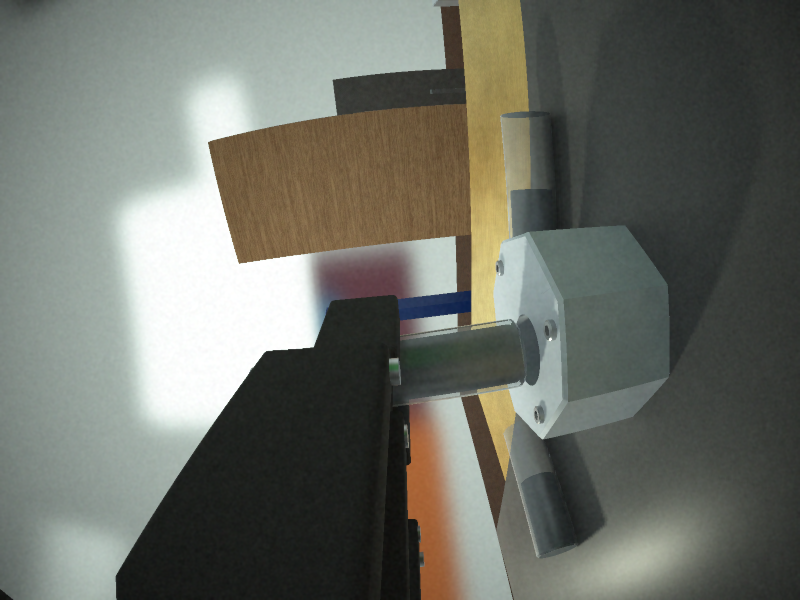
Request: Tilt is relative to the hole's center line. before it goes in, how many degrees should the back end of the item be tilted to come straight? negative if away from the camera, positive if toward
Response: +4°
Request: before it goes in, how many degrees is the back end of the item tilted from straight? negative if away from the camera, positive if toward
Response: -4°
